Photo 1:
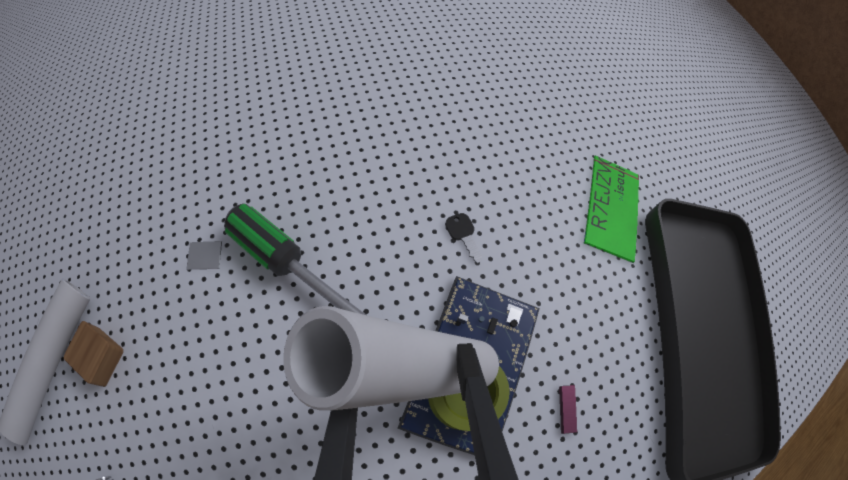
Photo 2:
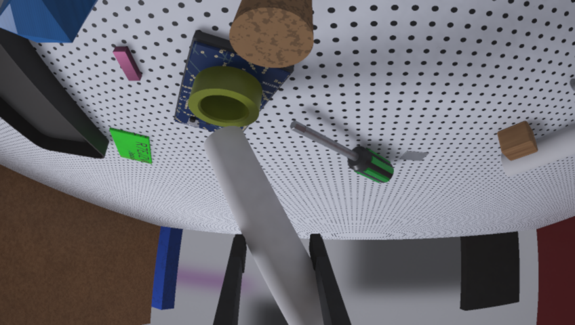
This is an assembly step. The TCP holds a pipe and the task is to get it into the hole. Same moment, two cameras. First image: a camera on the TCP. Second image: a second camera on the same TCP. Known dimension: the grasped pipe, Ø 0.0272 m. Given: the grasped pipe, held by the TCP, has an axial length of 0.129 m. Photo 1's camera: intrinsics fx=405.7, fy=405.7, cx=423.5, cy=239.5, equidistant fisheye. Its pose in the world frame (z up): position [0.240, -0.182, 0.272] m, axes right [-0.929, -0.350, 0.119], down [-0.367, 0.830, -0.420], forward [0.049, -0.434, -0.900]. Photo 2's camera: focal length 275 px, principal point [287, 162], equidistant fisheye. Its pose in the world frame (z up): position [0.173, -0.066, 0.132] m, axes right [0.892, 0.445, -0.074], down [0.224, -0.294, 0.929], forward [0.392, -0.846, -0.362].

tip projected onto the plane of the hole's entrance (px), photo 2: [227, 121]
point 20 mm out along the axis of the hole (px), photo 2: [217, 138]
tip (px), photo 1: [474, 365]
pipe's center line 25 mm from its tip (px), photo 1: [458, 364]
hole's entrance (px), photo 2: [223, 110]
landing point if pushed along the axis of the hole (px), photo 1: [468, 368]
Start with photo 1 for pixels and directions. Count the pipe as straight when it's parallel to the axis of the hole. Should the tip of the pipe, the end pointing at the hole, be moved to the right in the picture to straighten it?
No
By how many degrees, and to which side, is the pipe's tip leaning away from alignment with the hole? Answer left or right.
31 degrees, right
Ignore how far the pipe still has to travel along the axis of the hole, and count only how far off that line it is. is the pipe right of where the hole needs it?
no
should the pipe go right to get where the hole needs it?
yes
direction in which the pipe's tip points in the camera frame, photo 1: [0.41, 0.29, 0.86]
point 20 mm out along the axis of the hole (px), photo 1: [480, 389]
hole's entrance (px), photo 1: [471, 391]
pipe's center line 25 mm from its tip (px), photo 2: [238, 172]
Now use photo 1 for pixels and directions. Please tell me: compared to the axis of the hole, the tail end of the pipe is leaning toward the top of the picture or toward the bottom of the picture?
down
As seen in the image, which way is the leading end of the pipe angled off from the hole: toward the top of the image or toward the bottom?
top
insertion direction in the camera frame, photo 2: [0.07, -0.93, 0.36]
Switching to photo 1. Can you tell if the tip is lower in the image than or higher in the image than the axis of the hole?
higher
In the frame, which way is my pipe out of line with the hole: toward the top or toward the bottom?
top
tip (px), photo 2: [223, 140]
